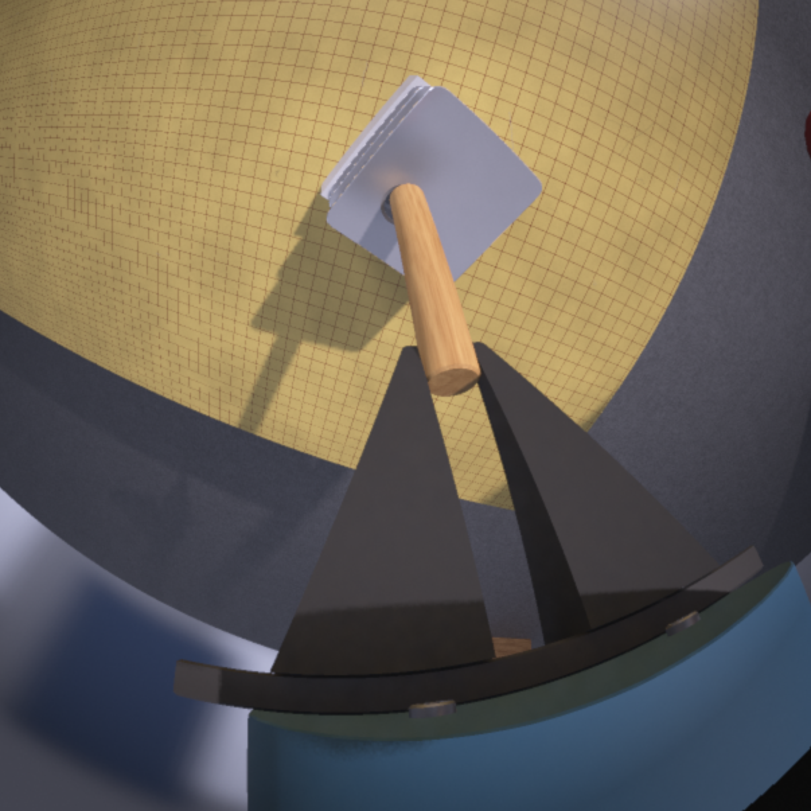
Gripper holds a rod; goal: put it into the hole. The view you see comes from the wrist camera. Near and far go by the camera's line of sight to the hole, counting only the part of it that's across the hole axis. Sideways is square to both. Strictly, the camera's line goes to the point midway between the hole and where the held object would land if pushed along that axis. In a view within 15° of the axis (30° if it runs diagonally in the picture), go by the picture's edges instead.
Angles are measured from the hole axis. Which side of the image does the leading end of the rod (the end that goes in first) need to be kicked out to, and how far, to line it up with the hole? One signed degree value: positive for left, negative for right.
5°
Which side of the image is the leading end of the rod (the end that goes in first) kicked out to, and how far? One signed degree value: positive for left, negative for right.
-5°
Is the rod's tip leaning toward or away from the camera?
It's leaning toward the camera.
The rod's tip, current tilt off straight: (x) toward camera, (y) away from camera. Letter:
x
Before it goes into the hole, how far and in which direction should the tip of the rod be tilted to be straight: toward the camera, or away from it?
11° away from the camera
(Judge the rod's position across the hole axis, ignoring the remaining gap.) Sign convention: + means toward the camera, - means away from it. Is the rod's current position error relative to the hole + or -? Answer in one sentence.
The error is +.
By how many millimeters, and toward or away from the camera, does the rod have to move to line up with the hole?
3 mm away from the camera.
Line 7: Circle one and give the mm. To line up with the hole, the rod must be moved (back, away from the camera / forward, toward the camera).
Back, away from the camera, 3 mm
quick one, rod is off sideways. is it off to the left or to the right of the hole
to the right
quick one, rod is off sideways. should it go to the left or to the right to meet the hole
to the left
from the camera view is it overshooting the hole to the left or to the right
to the right
